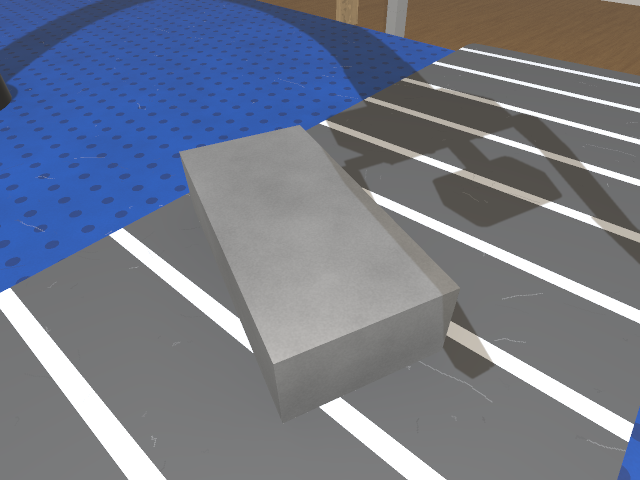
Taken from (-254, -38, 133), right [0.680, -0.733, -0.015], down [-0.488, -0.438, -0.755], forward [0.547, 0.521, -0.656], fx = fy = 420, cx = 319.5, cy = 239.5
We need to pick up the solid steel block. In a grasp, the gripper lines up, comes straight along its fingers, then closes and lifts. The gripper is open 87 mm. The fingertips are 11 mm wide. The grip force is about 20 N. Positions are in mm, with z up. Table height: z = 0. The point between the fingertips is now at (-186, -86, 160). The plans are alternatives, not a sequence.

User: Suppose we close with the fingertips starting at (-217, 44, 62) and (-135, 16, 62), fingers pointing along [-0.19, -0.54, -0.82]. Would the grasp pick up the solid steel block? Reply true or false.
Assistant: false

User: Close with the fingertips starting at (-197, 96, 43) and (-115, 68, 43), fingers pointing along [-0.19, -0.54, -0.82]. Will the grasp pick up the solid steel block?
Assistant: No.
